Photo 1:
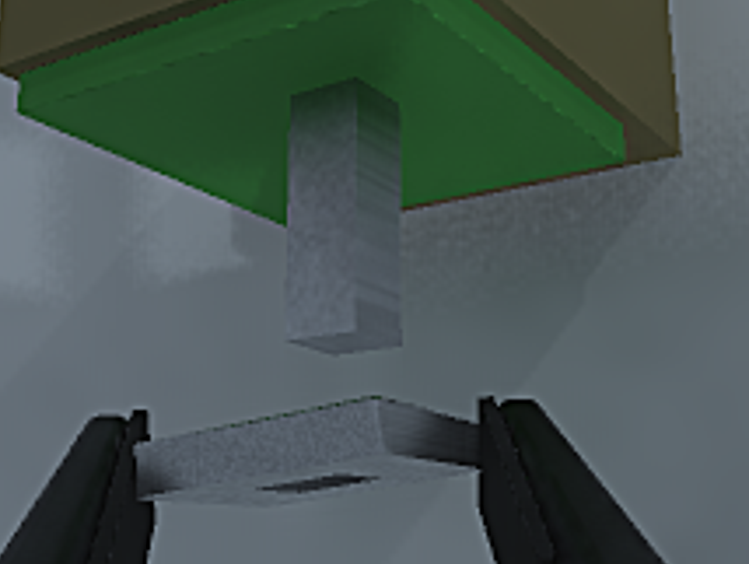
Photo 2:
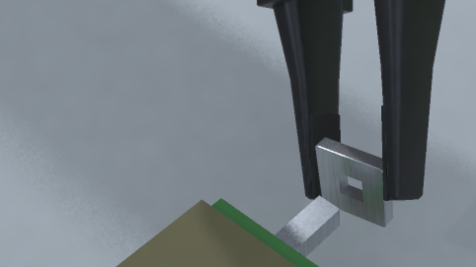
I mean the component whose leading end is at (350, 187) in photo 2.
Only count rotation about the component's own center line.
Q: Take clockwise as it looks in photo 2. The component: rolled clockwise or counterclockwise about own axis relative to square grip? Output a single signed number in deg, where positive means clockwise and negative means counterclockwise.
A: 27

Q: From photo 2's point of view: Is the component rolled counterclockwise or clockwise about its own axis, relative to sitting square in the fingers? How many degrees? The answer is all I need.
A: 27° clockwise
